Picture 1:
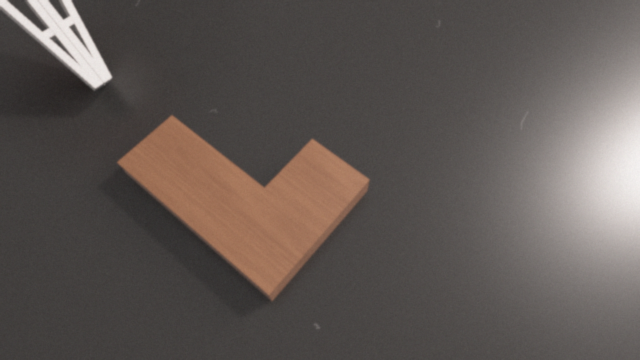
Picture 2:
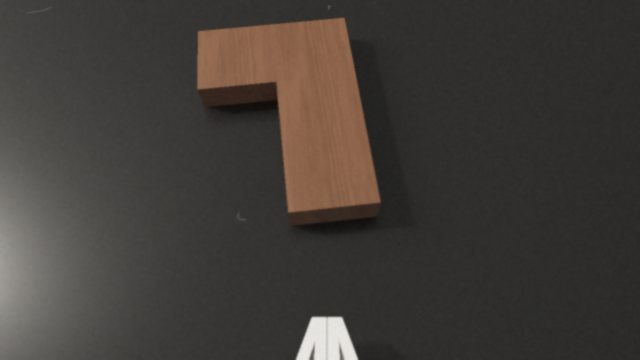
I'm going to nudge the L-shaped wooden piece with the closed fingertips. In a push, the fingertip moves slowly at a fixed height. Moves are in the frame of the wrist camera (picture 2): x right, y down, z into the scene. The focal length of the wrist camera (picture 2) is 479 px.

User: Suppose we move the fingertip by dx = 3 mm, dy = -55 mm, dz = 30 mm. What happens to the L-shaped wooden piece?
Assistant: It slides, and turns counterclockwise by about 5° (seen from above).

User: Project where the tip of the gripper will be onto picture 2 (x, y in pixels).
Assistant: (333, 146)

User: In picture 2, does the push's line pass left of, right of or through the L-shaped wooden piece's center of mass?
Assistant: Right of it
